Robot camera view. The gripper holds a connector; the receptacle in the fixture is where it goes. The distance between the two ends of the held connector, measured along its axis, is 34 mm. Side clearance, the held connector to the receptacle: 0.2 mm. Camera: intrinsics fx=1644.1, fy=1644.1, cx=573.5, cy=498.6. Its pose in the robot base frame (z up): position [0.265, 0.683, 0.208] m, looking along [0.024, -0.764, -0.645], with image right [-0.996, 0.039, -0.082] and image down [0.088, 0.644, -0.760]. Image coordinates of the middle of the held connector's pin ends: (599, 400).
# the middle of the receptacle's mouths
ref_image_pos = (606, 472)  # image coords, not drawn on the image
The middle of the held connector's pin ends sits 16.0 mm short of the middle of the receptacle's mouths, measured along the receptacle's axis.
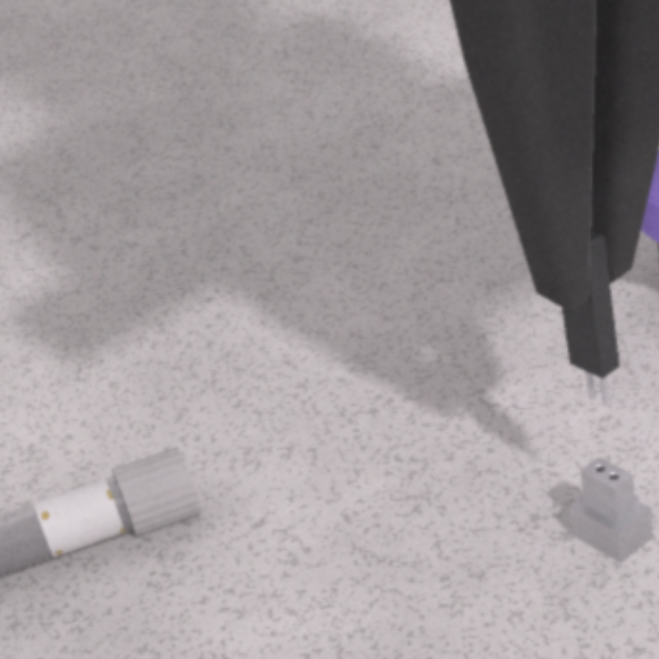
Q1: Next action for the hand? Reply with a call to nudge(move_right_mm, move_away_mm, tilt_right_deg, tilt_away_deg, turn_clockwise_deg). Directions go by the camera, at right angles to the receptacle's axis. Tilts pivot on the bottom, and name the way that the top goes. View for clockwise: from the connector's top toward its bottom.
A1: nudge(0.1, -0.7, 2, -1, 0)
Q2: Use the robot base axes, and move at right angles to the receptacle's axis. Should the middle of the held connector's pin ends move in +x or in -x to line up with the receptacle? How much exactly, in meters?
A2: -x, 0.0001 m
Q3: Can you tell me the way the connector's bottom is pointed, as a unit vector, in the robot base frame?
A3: [-0.03, 0.02, -1.00]
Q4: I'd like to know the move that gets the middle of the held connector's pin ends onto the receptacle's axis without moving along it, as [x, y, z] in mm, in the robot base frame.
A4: [-0.1, 0.7, 0.0]
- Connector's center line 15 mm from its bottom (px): (590, 330)
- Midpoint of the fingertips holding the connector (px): (584, 284)
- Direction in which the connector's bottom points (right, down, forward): [0.12, 0.77, 0.63]
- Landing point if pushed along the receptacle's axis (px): (605, 469)
